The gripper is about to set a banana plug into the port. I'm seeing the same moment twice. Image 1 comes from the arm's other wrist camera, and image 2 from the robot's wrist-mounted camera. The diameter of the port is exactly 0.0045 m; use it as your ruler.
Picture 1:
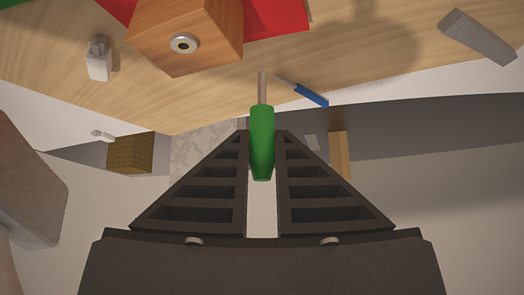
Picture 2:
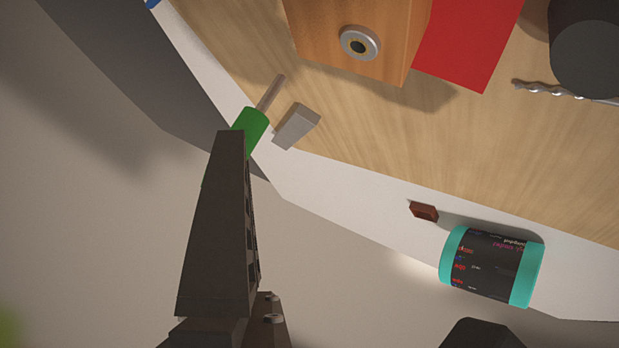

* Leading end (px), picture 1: [262, 72]
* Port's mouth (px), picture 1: [183, 46]
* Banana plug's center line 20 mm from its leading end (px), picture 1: [262, 113]
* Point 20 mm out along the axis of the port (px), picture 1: [177, 90]
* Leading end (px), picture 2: [282, 76]
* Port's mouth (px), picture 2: [357, 47]
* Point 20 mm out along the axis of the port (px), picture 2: [325, 103]
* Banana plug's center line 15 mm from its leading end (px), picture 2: [261, 108]
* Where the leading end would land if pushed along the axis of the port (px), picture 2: [285, 73]
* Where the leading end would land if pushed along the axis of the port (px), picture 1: [261, 69]

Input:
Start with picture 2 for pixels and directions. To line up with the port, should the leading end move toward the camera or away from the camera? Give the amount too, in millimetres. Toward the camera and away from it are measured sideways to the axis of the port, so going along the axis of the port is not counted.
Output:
Toward, 33.8 mm

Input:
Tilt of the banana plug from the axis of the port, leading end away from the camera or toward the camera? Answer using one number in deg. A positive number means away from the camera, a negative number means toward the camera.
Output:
1

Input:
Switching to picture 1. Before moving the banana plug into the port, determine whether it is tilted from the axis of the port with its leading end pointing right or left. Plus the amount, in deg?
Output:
Right, 1°
